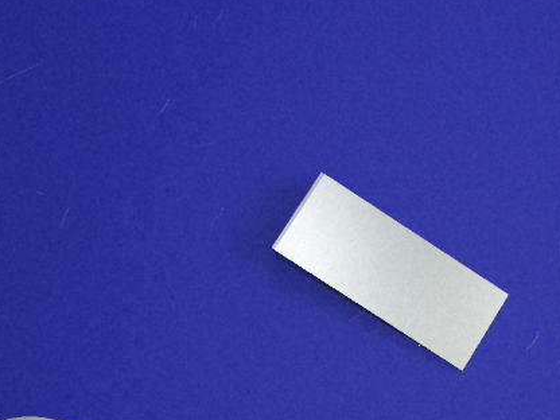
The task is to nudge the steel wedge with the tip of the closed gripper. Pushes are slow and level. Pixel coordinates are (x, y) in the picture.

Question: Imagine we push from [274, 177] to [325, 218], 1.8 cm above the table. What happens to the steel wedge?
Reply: It slides along with almost no turn.

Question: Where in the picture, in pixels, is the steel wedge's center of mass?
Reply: [367, 258]
